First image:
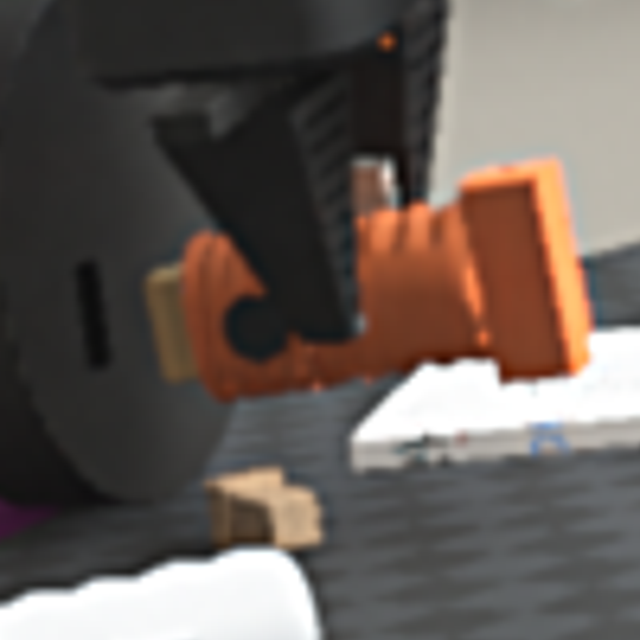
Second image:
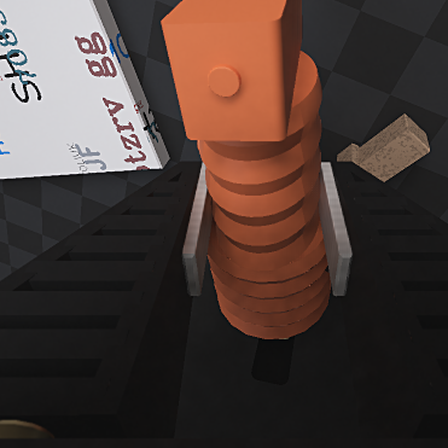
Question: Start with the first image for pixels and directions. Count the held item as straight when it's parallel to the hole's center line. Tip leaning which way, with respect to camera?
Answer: Toward the camera.
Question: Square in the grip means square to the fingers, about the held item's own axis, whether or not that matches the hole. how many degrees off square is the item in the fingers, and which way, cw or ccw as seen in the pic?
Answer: 8° cw
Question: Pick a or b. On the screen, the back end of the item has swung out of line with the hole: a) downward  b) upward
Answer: b
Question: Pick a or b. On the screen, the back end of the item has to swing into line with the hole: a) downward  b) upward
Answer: a
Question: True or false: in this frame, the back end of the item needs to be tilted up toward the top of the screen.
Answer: False
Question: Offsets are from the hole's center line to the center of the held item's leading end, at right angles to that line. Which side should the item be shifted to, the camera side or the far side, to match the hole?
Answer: The camera side, 0.9 mm.
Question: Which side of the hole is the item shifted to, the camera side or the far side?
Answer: The far side, 0.9 mm.
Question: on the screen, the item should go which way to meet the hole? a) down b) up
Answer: b
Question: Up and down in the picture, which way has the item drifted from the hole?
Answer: Down
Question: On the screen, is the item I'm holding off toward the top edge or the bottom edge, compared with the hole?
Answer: bottom
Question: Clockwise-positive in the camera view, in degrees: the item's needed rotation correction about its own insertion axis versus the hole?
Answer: 4°
